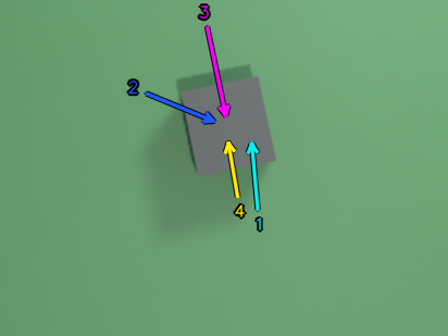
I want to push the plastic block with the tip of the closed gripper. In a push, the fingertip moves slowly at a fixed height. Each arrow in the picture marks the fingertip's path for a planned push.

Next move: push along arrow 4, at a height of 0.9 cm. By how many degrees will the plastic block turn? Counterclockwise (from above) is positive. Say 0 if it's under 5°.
0
